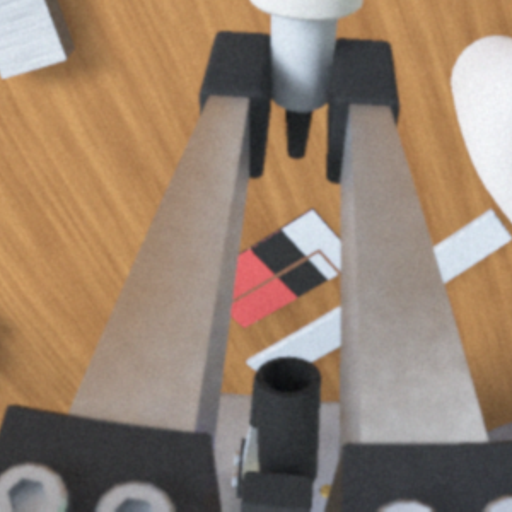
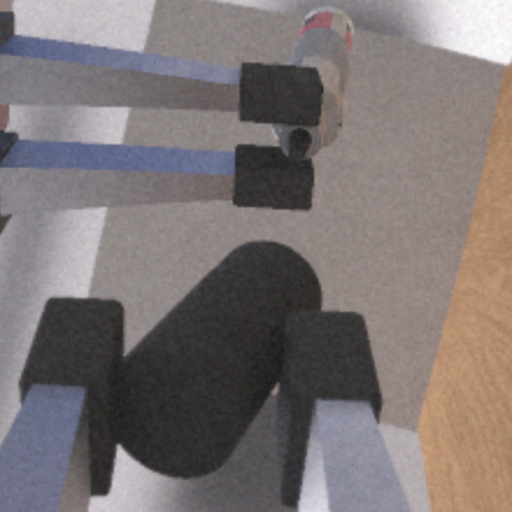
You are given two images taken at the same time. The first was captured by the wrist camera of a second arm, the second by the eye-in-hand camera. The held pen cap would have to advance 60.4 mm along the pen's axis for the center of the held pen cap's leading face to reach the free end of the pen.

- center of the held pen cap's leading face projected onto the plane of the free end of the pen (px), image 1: [305, 150]

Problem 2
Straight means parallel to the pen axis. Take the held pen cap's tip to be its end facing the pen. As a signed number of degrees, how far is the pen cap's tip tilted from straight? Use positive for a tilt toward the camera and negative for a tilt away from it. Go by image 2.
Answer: -2°

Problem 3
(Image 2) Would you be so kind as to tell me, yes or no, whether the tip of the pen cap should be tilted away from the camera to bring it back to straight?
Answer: No
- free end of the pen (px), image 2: [295, 156]

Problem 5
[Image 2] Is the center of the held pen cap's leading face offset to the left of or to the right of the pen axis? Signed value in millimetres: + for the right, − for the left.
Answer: 1.1
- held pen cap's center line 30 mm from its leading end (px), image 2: [181, 400]
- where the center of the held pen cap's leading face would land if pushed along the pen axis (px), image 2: [303, 150]
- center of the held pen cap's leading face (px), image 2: [268, 292]

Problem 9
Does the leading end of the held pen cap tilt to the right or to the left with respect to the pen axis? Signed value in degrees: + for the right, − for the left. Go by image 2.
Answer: 12
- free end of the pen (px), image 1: [296, 154]
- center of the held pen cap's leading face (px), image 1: [288, 376]
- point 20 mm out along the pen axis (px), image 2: [286, 192]
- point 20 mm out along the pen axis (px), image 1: [290, 246]

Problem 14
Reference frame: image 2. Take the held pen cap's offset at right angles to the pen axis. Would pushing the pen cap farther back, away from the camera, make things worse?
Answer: No

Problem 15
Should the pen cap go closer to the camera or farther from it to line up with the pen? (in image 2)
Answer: Farther
